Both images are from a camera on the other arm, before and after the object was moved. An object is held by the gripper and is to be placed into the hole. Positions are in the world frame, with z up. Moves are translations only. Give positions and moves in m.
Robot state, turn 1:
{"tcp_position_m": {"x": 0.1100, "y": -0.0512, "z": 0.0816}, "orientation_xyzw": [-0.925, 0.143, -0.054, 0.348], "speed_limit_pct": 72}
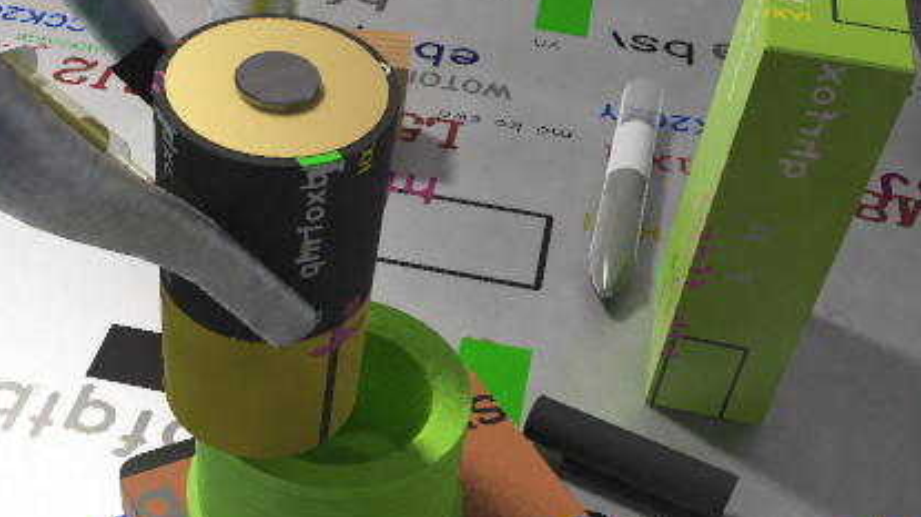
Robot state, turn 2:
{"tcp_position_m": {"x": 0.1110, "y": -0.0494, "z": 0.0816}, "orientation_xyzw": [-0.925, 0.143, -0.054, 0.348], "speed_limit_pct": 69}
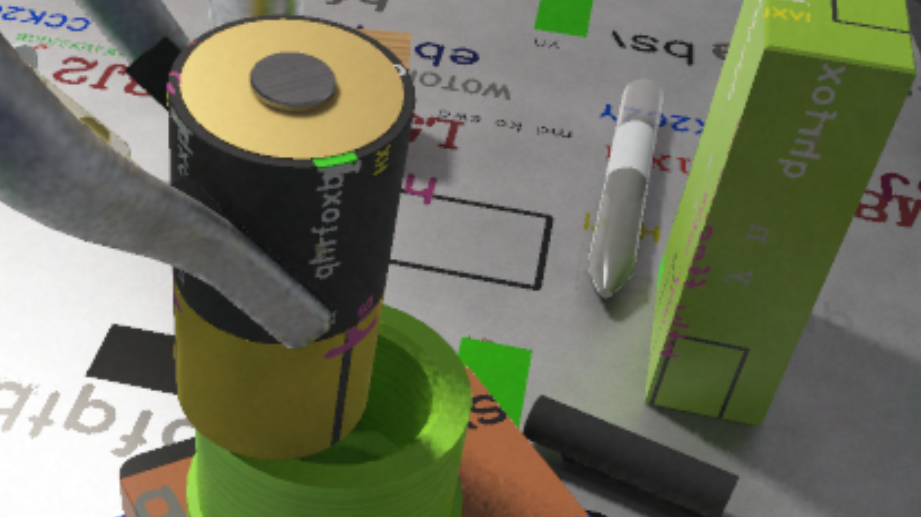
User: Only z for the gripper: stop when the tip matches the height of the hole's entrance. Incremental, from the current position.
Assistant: {"x": 0.0000, "y": 0.0000, "z": -0.0016}

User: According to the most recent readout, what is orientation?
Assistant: [-0.925, 0.143, -0.054, 0.348]
